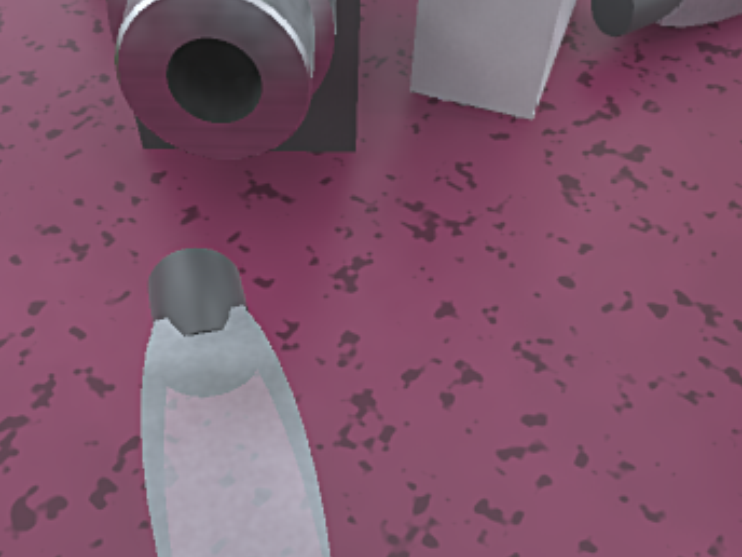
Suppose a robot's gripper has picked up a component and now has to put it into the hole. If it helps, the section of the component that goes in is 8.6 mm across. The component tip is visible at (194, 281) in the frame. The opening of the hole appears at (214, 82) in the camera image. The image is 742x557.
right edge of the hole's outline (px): (261, 94)
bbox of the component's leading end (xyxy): [149, 247, 237, 313]
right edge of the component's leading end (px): (236, 283)
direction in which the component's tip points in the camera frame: [-0.24, -0.79, 0.57]
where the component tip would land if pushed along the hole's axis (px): (213, 152)
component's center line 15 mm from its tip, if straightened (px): (173, 417)

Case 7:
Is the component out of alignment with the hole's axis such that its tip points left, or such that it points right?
left

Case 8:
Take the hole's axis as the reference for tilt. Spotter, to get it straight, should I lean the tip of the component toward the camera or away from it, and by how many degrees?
Toward the camera, 7°

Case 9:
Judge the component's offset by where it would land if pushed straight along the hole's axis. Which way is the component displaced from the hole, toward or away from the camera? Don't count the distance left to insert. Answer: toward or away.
away

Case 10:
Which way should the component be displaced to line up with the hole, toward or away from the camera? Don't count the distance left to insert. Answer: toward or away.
toward
